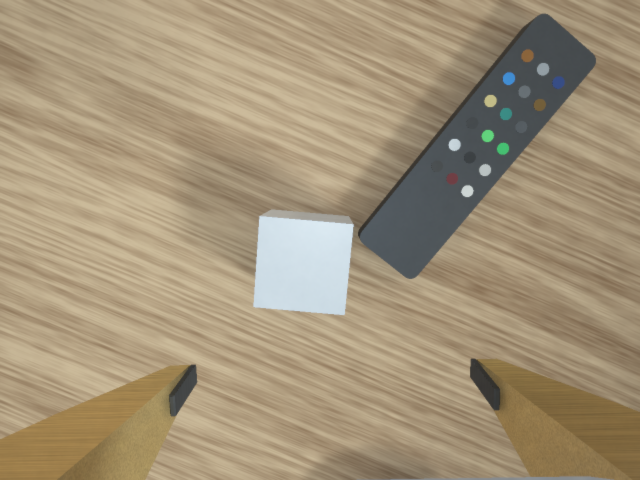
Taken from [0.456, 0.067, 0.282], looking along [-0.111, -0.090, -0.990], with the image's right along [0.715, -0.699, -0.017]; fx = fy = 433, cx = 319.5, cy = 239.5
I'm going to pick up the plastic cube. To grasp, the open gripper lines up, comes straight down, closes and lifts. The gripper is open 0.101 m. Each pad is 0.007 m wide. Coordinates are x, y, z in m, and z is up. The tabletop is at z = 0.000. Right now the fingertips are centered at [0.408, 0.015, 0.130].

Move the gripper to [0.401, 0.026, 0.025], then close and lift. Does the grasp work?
Yes

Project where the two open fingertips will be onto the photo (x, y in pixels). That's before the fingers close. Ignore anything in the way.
[227, 291] and [392, 287]

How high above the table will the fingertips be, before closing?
0.025 m
